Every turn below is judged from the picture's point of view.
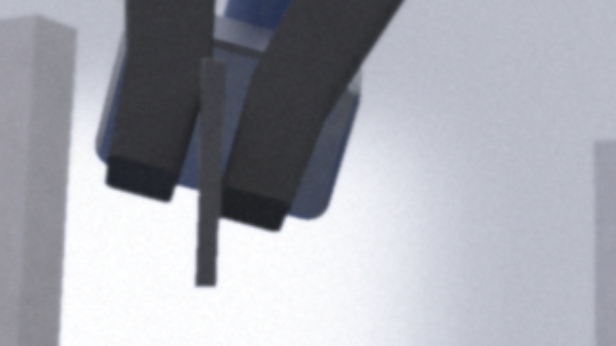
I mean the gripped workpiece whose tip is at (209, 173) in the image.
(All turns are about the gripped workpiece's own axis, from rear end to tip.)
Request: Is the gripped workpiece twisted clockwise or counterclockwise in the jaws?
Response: Counterclockwise

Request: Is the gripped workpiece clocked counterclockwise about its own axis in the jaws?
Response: Yes
